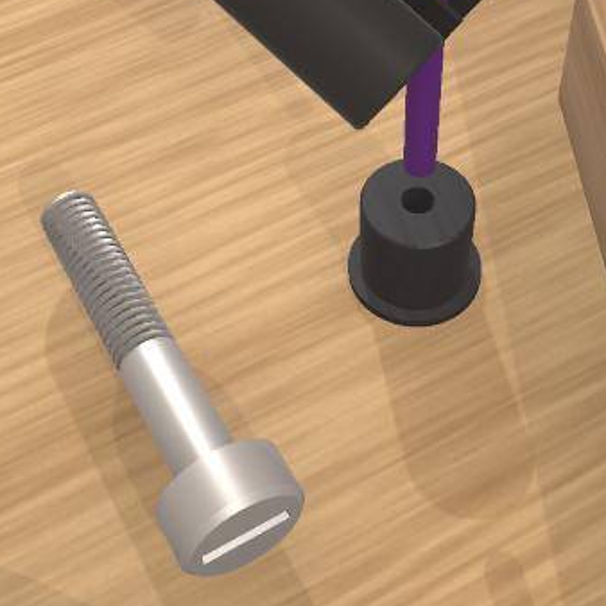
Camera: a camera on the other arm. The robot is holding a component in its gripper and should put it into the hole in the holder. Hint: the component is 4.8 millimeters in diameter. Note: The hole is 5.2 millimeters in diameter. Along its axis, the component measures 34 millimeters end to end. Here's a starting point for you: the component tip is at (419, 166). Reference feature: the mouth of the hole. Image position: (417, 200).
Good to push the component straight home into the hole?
Yes. It's lined up and straight, so guide it straight in.
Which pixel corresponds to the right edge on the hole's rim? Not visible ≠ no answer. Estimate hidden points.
(434, 201)
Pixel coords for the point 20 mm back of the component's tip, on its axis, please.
(424, 71)
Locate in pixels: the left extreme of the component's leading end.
(403, 165)
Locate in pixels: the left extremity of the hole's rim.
(400, 199)
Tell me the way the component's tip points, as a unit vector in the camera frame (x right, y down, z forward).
[0.08, 0.68, 0.73]
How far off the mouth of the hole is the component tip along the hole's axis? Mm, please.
8.2 mm
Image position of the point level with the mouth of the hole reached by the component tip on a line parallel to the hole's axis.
(417, 200)
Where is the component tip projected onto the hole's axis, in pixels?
(419, 166)
